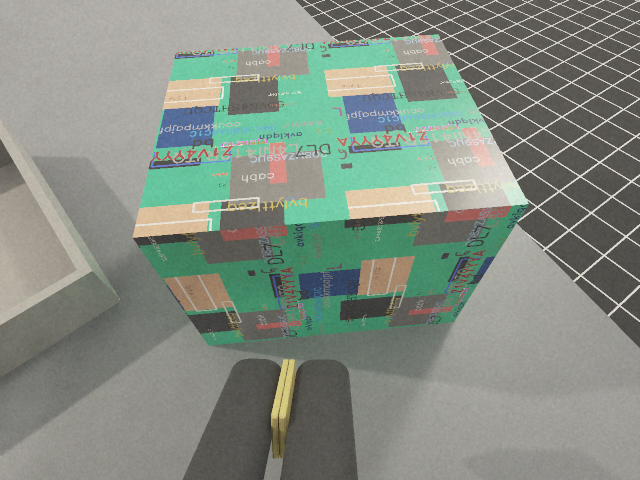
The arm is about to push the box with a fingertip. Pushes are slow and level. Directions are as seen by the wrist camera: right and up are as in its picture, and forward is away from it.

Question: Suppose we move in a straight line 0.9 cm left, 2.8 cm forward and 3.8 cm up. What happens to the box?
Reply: It slides, and turns clockwise by about 10° (seen from above).

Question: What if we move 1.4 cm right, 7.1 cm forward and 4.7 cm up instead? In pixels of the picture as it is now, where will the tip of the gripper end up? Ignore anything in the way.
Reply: (334, 210)

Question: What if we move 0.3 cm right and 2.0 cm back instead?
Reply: (295, 412)

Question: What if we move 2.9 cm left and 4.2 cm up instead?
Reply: (174, 207)

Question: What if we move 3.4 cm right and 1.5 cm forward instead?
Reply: (411, 358)

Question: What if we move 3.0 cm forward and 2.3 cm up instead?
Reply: (296, 273)
